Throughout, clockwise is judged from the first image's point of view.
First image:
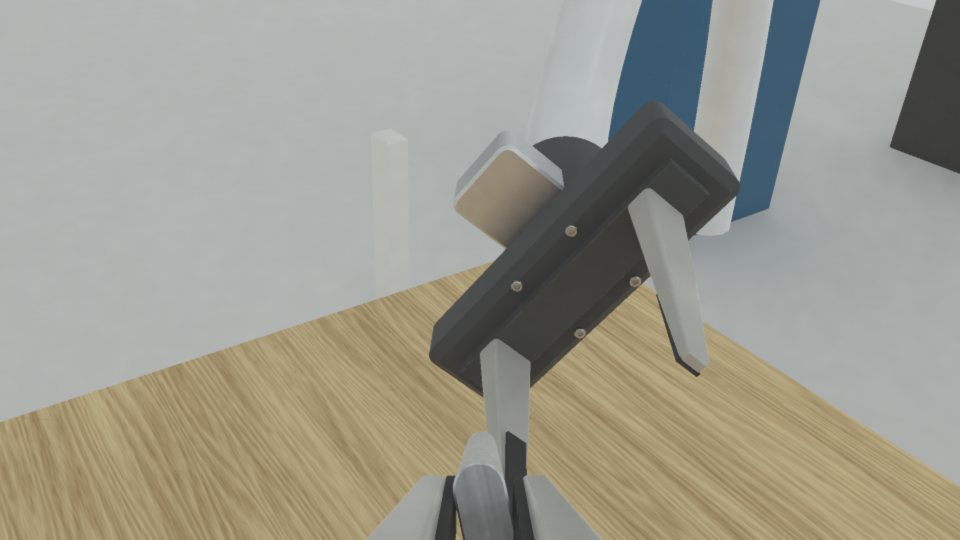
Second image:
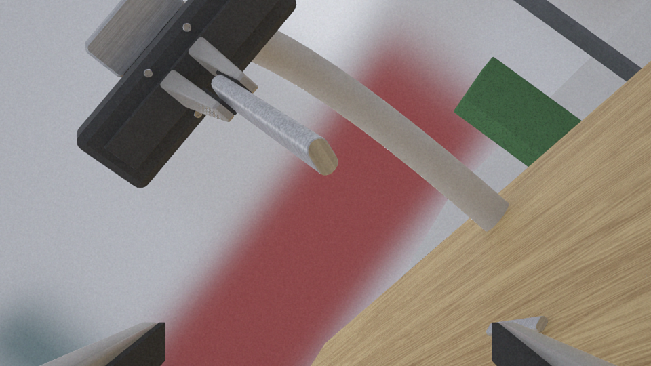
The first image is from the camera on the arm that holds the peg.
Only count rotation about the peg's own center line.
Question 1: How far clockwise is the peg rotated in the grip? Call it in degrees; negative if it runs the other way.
-12.6
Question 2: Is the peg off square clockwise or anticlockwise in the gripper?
Anticlockwise
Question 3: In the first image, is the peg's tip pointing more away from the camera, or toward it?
Away
